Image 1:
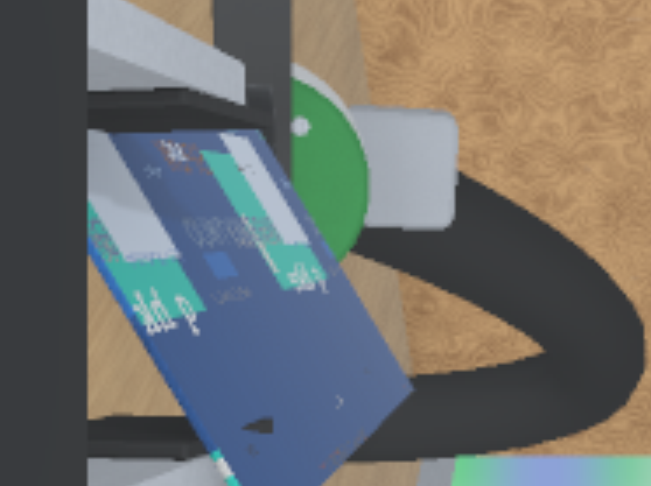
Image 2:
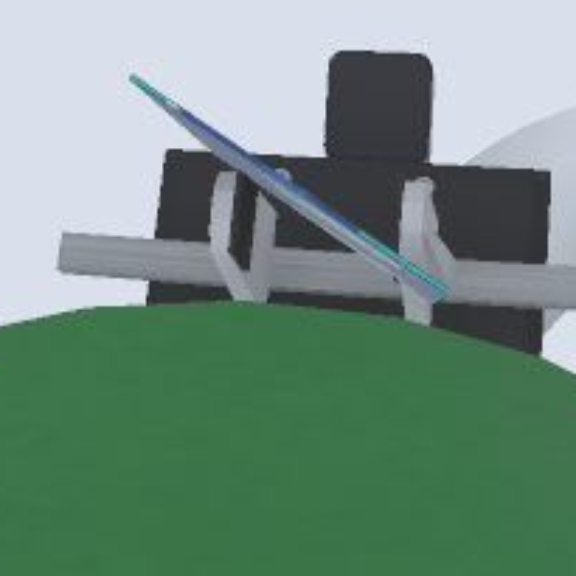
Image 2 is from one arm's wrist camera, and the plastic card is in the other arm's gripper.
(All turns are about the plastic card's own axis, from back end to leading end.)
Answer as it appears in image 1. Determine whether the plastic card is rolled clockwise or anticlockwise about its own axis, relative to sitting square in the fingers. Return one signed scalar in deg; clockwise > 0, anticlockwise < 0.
-30.3
